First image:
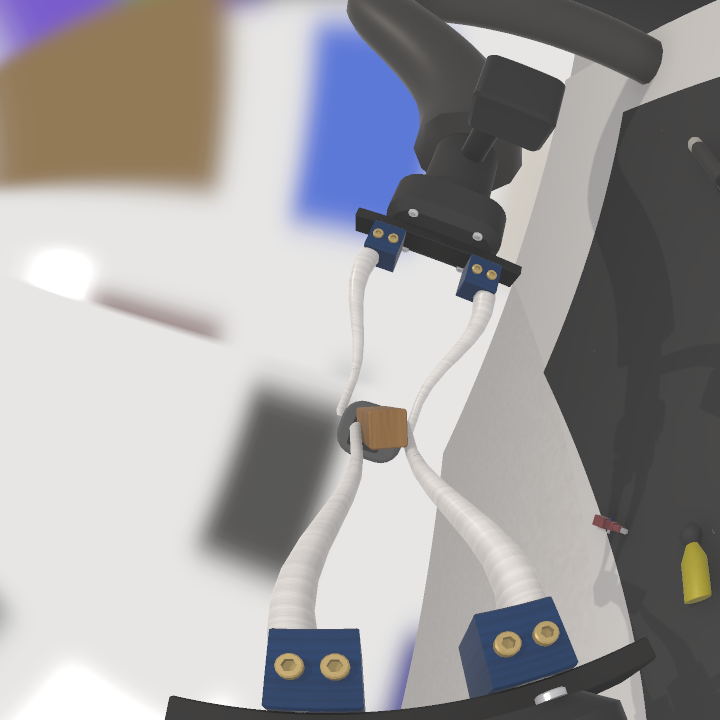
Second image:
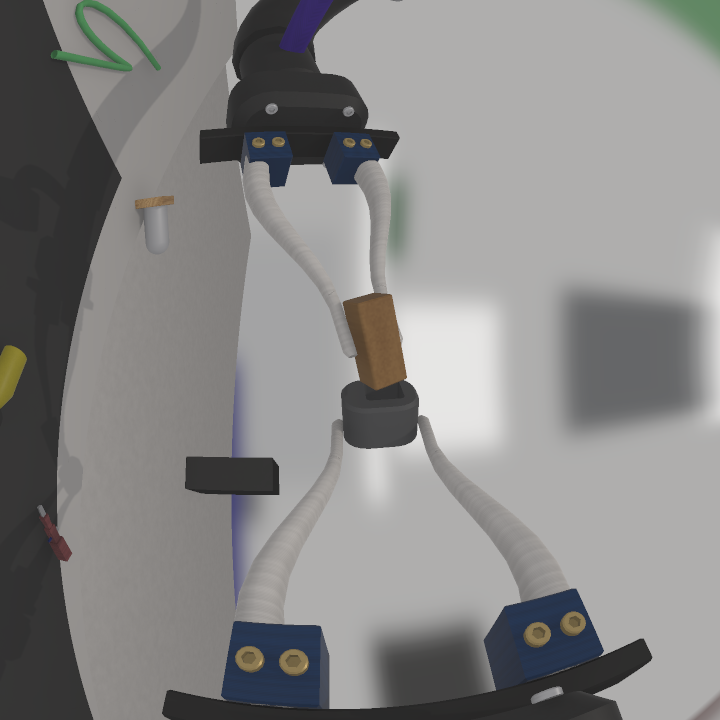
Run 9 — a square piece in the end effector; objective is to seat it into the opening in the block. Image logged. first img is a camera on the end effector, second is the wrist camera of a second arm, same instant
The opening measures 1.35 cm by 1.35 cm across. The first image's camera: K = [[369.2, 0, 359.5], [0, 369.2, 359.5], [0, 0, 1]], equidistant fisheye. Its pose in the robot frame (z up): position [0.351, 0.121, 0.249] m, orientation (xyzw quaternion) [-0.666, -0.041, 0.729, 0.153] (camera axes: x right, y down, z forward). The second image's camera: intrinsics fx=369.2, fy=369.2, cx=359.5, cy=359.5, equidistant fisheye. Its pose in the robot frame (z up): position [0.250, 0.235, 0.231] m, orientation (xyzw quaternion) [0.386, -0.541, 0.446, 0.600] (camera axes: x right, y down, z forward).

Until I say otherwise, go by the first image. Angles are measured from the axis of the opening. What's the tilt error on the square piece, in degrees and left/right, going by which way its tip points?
7° left
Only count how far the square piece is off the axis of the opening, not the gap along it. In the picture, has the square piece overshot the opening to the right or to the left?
It has overshot to the right.
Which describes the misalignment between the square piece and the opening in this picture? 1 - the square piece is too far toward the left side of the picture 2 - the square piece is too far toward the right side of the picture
2
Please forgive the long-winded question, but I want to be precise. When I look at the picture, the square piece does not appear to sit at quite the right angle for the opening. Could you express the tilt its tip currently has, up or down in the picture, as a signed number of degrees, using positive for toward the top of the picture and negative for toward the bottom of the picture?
+9°
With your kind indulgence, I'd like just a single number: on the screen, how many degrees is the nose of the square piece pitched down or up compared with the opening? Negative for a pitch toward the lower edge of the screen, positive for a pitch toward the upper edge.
+9°
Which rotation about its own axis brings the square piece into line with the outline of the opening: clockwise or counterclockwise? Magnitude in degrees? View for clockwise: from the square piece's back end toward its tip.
22° clockwise
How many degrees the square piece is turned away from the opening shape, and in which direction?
22° counterclockwise
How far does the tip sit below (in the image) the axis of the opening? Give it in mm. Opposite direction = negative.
-4
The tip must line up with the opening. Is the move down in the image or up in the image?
Down
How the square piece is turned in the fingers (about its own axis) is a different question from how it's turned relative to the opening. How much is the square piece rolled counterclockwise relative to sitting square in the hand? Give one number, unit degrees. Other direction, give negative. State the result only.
-1
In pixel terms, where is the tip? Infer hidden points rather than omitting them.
[372, 422]
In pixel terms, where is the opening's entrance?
[366, 433]
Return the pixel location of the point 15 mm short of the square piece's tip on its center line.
[380, 425]
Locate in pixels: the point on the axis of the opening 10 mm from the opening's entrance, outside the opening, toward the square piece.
[367, 432]
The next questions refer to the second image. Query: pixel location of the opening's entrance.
[383, 390]
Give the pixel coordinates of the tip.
[383, 380]
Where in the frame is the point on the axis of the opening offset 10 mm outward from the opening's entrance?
[383, 364]
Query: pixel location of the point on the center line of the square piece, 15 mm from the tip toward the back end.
[374, 338]
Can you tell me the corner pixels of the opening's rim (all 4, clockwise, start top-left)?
[363, 382], [398, 380], [405, 398], [366, 400]
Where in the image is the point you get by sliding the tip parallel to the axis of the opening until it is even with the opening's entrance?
[383, 396]
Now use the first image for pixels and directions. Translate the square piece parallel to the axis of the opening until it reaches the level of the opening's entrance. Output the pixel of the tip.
[371, 423]
